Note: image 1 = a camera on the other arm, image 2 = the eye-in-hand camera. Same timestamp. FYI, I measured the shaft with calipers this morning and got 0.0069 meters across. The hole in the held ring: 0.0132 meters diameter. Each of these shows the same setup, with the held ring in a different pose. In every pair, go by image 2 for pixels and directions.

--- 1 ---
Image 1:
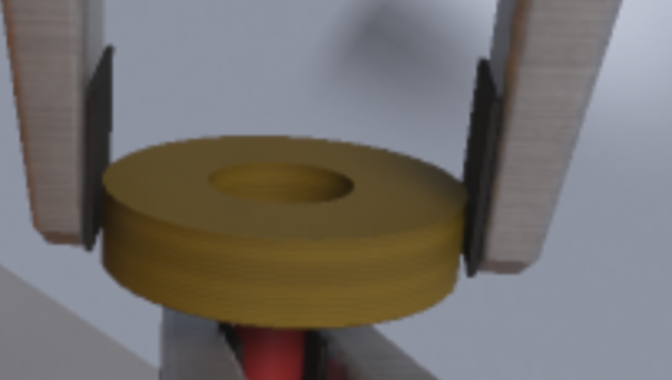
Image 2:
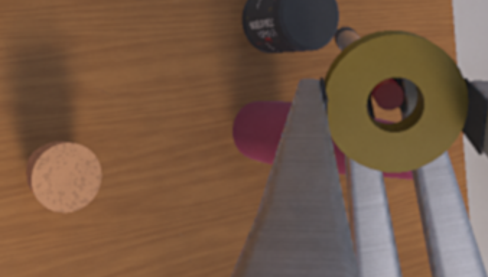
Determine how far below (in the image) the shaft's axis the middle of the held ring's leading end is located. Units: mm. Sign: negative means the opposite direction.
0.0
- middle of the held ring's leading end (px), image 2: (389, 96)
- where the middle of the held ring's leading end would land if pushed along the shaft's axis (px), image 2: (389, 96)
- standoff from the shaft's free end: 0.2 mm

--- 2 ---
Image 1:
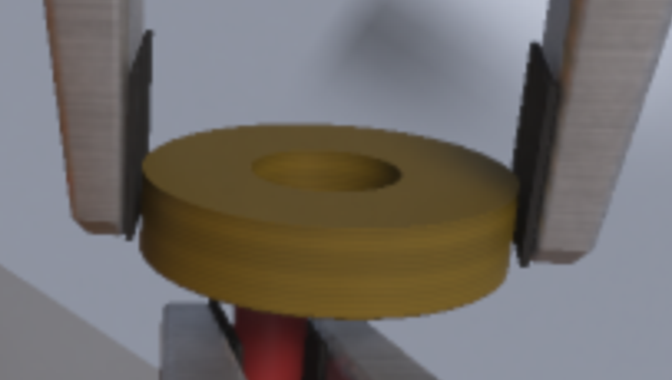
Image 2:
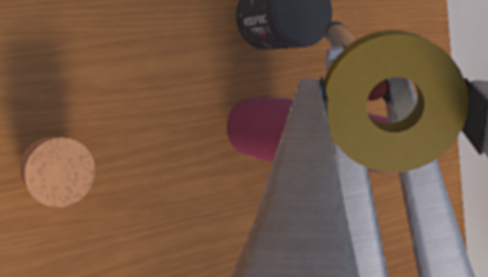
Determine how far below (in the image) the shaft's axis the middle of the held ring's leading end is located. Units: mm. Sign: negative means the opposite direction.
1.9
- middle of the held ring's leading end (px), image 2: (389, 96)
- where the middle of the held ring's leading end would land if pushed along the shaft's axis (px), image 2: (387, 94)
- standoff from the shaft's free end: 2.1 mm

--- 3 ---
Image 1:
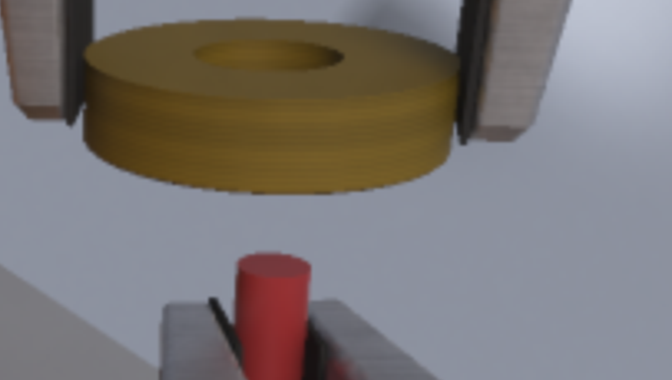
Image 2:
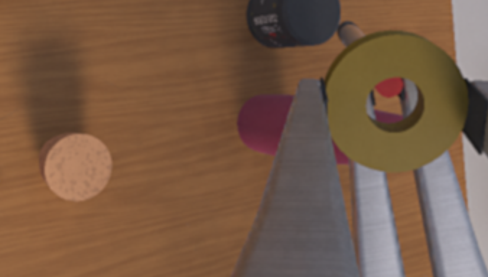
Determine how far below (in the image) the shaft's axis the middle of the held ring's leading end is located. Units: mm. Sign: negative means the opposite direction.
0.3
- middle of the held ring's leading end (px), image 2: (389, 96)
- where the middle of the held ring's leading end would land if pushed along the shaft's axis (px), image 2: (381, 85)
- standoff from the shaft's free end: 12.0 mm

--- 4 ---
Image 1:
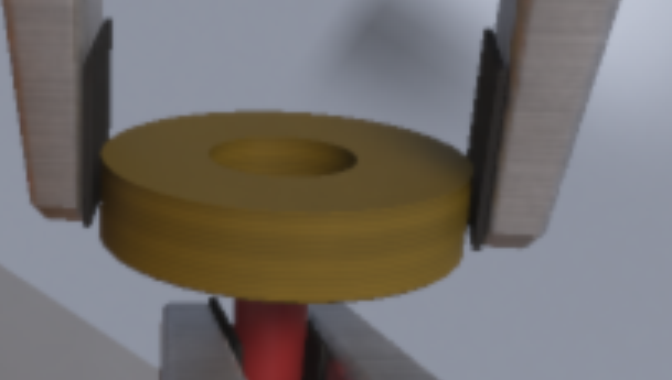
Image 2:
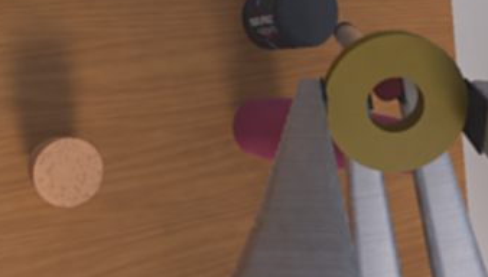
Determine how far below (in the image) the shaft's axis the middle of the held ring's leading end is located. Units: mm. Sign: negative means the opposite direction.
1.5
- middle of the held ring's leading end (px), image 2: (389, 96)
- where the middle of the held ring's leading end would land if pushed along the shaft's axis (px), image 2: (387, 94)
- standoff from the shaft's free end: 3.1 mm

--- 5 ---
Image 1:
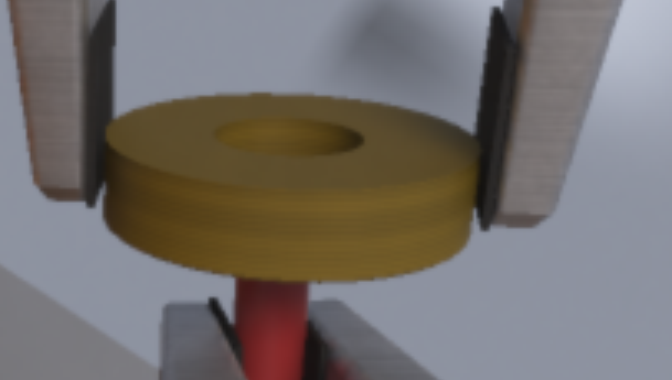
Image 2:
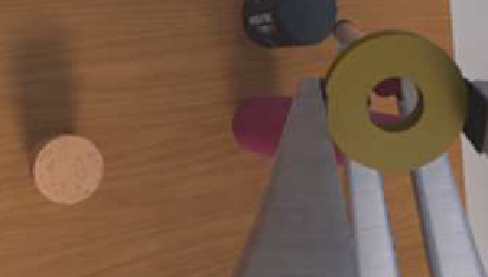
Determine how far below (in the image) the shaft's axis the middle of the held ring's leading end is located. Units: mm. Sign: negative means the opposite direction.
2.0
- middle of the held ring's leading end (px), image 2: (389, 96)
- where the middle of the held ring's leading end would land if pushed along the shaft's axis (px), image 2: (385, 92)
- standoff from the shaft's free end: 5.1 mm

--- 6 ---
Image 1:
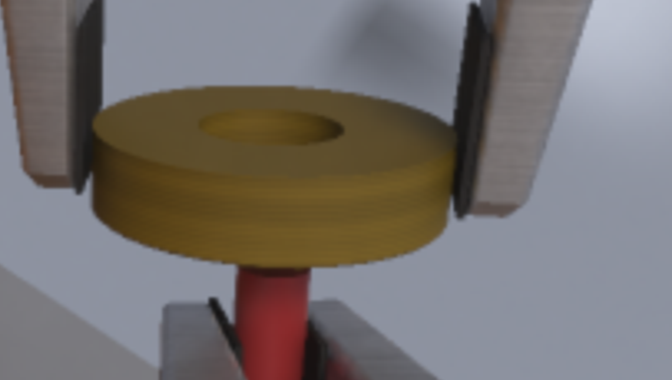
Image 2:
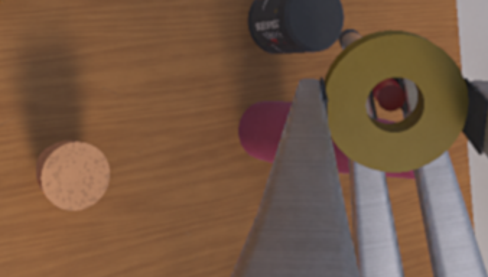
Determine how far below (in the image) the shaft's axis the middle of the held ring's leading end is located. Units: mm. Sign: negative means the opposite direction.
-1.5
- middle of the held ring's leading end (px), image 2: (389, 96)
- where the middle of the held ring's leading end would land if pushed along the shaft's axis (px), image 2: (386, 92)
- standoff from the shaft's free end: 5.0 mm
